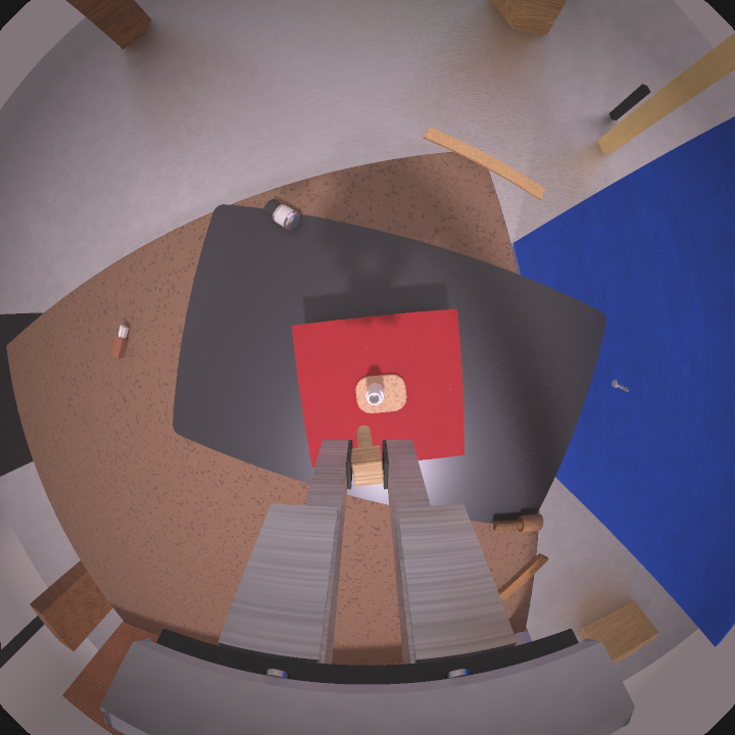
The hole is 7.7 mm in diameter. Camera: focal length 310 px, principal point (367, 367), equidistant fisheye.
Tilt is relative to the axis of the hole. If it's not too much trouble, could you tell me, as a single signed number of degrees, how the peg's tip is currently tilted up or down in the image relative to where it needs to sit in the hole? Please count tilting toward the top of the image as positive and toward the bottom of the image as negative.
+11°

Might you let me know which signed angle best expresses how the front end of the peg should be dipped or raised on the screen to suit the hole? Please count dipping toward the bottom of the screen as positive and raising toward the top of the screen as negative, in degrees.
+11°

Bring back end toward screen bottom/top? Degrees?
Toward screen top, 11°

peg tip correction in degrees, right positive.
7

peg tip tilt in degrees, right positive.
-7

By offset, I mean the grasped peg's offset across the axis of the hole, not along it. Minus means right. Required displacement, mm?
-3 mm
